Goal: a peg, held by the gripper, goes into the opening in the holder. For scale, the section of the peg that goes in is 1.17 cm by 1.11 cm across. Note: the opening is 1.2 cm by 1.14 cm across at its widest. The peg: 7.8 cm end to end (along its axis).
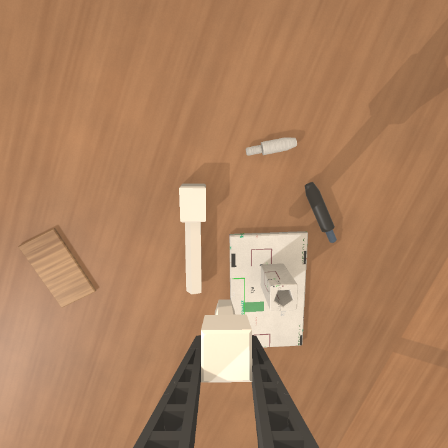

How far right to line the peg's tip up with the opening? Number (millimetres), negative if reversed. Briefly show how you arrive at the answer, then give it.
Tip at [224, 308], opening at [283, 297]
Gap along the axis ≈ 12.6 mm
Pushed straight in, it lands at [223, 297]
Its miss has a component of 57.4 px left
Scale that way ≈ 1.58 px/mm
Offset = 57.4 / 1.58 = 36.3 mm
Answer: 36.3
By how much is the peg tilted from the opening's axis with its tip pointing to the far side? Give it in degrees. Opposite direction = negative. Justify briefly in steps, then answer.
Tip at [224, 308]
50 mm back along its center line: [225, 332]
If it were straight, that would be at [231, 367]
The difference has a component of 31.5 px to the near side
At about 2.04 px/mm, that's 31.5 / 2.04 = 15.4 mm
Its back end leans asin(15.4 / 50) = 18° that way, so its tip points to the far side
Answer: 18
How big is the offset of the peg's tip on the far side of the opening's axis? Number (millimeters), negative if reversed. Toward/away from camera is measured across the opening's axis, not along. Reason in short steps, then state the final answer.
Tip at [224, 308], opening at [283, 297]
Gap along the axis ≈ 12.6 mm
Pushed straight in, it lands at [223, 297]
Its miss has a component of 17.9 px to the near side
Scale that way ≈ 1.43 px/mm
Offset = 17.9 / 1.43 = 12.5 mm
Answer: -12.5
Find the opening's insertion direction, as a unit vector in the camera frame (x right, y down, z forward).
[-0.06, -0.24, 0.97]
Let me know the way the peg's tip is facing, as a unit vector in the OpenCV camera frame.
[-0.01, 0.07, 1.00]
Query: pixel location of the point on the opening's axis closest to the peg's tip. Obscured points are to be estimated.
[289, 308]
